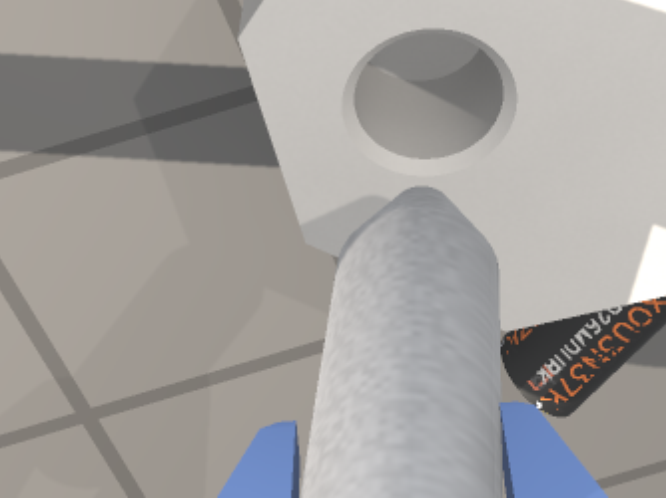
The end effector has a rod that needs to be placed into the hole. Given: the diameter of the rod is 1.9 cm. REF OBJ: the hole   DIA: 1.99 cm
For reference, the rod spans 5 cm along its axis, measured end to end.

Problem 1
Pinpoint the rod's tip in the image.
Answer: (422, 210)
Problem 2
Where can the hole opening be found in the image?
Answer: (430, 104)
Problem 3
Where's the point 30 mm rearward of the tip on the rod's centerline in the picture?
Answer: (409, 399)
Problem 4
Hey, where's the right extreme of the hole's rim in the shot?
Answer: (504, 96)
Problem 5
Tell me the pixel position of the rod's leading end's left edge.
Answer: (392, 211)
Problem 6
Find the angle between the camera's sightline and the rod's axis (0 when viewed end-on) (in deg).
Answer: 39 degrees
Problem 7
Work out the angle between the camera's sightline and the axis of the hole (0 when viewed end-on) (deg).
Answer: 34 degrees
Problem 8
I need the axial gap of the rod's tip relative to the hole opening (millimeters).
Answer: 11 mm
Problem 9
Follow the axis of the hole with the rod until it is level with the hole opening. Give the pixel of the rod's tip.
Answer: (417, 155)
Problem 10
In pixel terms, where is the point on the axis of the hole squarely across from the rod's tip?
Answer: (435, 156)
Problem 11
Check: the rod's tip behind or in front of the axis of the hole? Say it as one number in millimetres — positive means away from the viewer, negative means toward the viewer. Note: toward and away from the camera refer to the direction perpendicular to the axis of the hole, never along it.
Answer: 8
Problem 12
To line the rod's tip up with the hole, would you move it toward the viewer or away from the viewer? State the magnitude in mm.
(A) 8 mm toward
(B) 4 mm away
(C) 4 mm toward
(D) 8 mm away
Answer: A
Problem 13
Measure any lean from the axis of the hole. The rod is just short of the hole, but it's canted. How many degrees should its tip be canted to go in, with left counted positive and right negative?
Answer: +6°
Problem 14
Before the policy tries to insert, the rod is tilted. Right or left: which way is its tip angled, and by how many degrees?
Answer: Right, 6 degrees
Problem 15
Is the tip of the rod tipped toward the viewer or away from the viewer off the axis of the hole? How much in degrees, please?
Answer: 0 degrees
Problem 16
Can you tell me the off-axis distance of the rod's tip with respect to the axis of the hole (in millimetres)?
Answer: 8 mm
